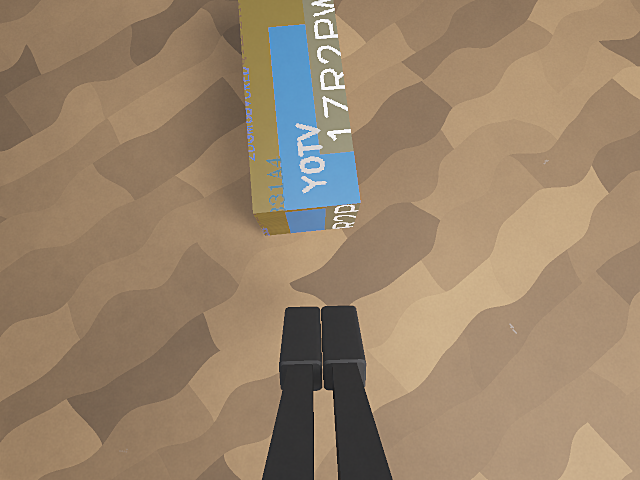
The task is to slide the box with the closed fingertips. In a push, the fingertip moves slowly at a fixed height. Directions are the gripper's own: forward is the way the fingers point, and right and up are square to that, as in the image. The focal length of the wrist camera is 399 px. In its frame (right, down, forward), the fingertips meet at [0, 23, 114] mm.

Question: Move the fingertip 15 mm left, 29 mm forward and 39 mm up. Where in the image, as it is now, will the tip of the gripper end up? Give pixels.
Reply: [267, 162]

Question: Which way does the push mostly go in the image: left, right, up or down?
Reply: up

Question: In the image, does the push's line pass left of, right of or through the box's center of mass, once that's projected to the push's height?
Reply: Left of it

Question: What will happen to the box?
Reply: It slides, and turns clockwise by about 10° (seen from above).
